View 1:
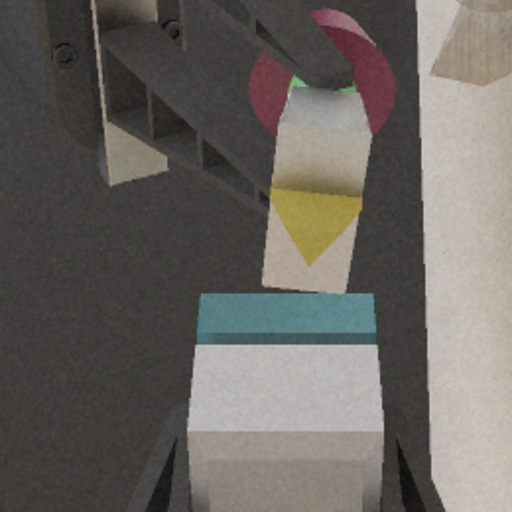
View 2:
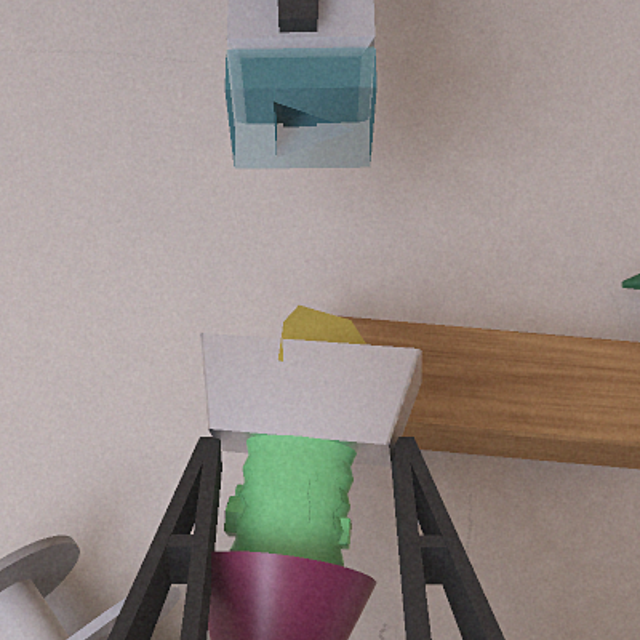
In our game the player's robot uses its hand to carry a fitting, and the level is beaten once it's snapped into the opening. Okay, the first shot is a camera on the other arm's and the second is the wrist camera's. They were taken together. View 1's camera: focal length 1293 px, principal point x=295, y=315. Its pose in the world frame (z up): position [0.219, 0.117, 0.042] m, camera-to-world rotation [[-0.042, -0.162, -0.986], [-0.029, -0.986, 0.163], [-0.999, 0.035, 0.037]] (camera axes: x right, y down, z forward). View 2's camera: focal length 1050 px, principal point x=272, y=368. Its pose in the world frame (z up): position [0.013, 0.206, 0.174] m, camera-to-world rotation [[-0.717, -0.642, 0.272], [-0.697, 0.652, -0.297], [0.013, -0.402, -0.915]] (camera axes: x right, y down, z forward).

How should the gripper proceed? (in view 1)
Tilt the fitting's back end 3.1° left and 7.2° to the far side, pivoting on its leading end. Roll it 5.6° clockwise, as seen from its back end. Move the fitting 3 mm left and 2 mm to the near side. Then slide it straight in.

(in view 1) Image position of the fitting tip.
x=311, y=242

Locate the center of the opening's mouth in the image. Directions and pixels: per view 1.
x=287, y=367

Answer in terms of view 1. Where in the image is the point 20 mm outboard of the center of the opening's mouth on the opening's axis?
x=288, y=266

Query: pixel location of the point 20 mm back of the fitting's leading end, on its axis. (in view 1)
x=318, y=150

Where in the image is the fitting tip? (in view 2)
x=318, y=317

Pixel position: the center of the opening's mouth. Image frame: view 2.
x=301, y=130

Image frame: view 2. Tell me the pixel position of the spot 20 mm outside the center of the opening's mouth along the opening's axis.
x=301, y=250

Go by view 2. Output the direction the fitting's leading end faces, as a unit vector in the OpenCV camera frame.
[0.14, -0.93, 0.35]

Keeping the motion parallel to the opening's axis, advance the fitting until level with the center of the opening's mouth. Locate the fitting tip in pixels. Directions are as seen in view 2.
x=317, y=143

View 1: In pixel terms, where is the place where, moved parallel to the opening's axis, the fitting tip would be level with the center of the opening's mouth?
x=314, y=382
